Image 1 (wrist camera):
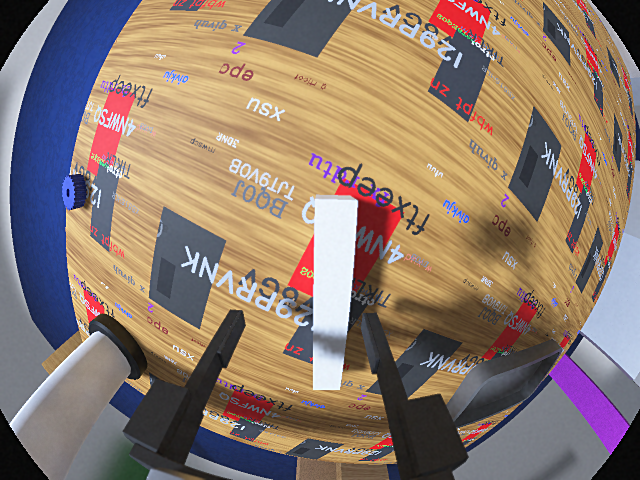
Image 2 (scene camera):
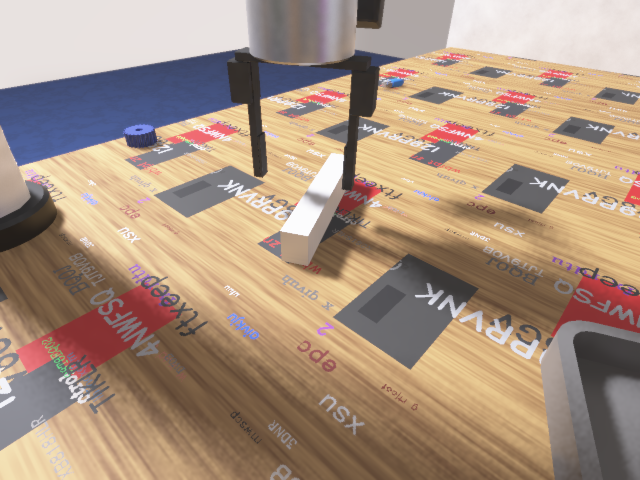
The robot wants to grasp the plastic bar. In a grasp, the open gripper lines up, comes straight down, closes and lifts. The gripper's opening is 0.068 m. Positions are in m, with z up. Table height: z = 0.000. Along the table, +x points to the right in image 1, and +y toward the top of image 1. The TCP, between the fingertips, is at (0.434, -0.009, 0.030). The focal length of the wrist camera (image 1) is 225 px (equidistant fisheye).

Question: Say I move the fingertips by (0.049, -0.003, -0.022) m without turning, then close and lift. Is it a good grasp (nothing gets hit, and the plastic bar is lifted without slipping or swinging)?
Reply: No.

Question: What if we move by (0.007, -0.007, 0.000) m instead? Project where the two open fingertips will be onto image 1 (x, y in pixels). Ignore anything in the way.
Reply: (257, 328) and (371, 330)

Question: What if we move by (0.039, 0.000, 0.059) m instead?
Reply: (306, 412) and (470, 389)
